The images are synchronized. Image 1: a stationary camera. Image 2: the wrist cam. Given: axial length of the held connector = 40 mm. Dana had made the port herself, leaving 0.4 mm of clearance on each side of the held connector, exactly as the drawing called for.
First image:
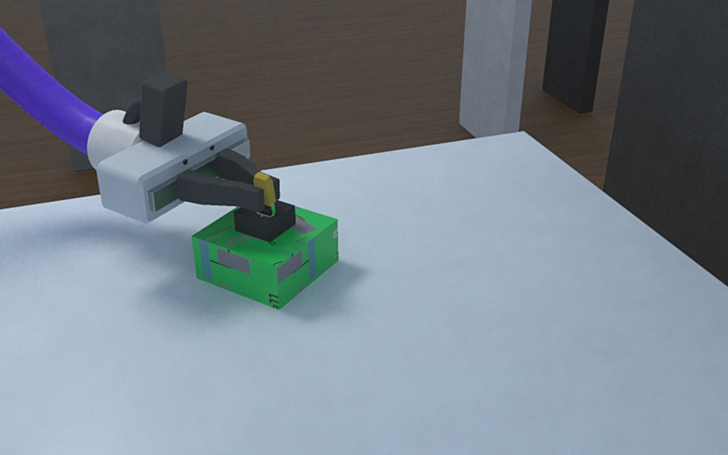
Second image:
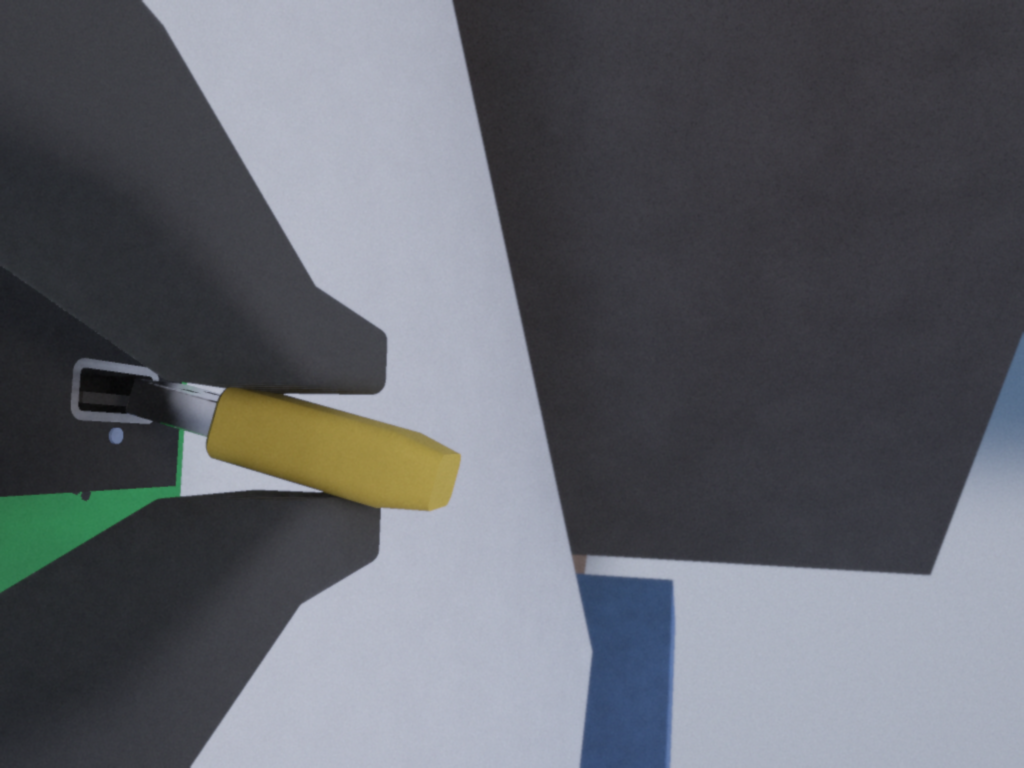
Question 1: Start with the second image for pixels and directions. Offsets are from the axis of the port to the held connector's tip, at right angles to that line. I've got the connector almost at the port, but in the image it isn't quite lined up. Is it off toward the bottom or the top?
bottom
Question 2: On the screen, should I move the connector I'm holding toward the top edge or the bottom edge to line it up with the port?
top
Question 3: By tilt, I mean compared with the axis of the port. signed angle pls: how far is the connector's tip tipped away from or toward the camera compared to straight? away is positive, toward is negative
-4°
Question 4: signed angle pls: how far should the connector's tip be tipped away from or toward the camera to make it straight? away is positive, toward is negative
+4°
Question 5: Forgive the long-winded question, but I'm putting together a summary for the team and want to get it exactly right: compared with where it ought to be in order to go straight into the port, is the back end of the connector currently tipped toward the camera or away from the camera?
Away
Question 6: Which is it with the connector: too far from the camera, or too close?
Too far from the camera, 3.4 mm.
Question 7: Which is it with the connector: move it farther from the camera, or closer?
Move it closer to the camera, 3.4 mm.
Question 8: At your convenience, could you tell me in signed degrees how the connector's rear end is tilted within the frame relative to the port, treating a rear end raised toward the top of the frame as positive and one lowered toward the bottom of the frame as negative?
-14°
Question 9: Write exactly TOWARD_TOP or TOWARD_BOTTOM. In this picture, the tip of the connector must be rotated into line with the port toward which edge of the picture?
TOWARD_BOTTOM
